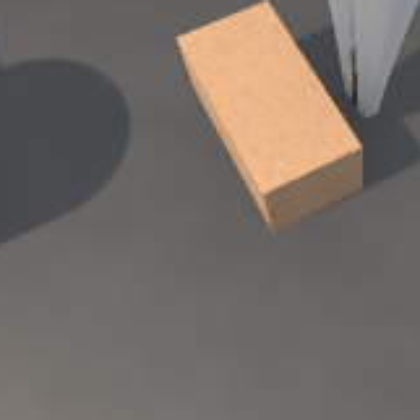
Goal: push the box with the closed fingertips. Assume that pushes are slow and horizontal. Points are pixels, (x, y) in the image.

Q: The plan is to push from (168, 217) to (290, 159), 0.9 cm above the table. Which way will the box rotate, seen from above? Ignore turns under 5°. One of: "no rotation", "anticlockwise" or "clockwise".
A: anticlockwise
